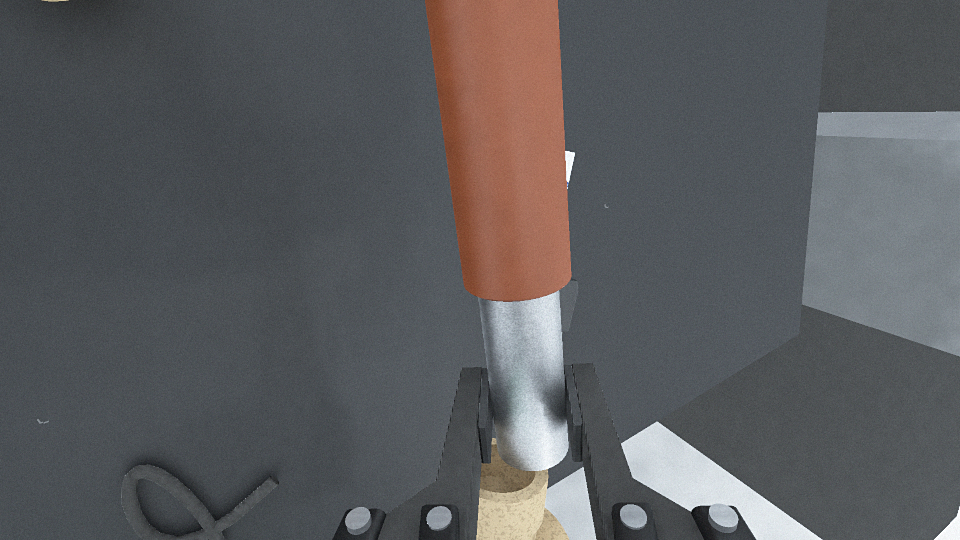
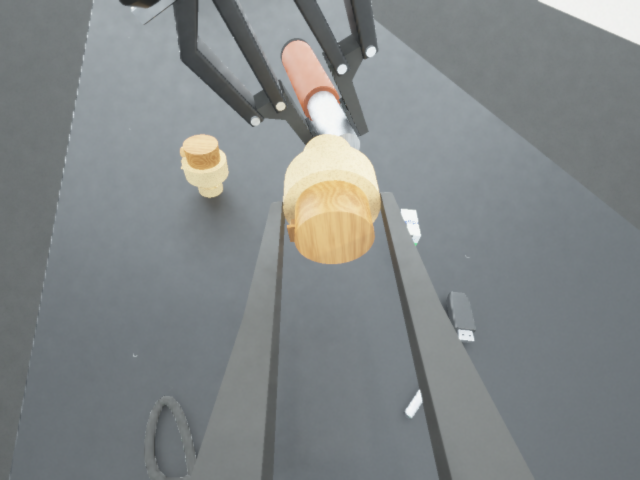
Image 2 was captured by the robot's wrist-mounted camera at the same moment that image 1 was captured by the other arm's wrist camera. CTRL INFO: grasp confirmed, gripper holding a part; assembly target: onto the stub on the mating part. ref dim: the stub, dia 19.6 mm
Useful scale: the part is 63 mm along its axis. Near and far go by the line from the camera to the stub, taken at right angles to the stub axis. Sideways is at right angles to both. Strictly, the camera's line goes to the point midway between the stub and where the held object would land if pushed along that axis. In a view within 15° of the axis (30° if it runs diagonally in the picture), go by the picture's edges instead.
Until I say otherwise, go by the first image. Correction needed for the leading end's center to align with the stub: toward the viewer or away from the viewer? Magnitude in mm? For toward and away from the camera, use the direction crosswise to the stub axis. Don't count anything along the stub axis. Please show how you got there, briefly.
The first image: leading end at [497, 466], stub at [532, 444]
The second image: leading end at [327, 155], stub at [343, 148]
Let g be the gap along the axis, d the offset away from the first image's camera, and s the offset to the right in the first image
s ≈ -10.1 mm
In the first image it looks 5.1 mm out along the axis: 0.75 g - 0.66 d - 0.03 s = 5.1
In the second image it looks -1.1 mm out along the axis: 0.65 g + 0.76 d + 0.04 s = -1.1
Solving: g = 3.2 mm, d = -3.6 mm
Final answer: away, 3.6 mm
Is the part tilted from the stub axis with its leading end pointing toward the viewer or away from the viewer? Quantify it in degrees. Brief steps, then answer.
Leading end at [497, 466]
20 mm back along its center line: [491, 528]
If it were straight, that would be at [504, 521]
The difference has a component of 7.5 px toward the viewer
At about 3.01 px/mm, that's 7.5 / 3.01 = 2.5 mm
Its tail end leans asin(2.5 / 20) = 7° that way, so its leading end points away from the viewer
Final answer: away, 7 degrees
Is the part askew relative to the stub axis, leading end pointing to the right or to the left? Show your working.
Leading end at [497, 466]
20 mm back along its center line: [491, 528]
If it were straight, that would be at [504, 521]
The difference has a component of 13.4 px to the left
At about 3.51 px/mm, that's 13.4 / 3.51 = 3.8 mm
Its tail end leans asin(3.8 / 20) = 11° that way, so its leading end points to the right
Final answer: right
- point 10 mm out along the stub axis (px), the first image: [535, 472]
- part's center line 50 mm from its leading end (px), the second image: [332, 218]
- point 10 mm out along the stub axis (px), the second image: [349, 159]
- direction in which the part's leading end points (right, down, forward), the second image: [-0.03, -0.74, 0.67]
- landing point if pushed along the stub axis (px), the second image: [326, 152]
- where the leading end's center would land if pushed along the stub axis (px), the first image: [496, 457]
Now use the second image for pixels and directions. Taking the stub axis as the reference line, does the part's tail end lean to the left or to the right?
left
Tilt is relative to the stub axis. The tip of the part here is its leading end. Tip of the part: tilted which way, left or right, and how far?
11° to the right
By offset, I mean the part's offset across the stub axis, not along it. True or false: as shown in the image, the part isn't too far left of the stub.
False
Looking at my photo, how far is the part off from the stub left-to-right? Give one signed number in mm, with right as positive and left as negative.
-10.0 mm
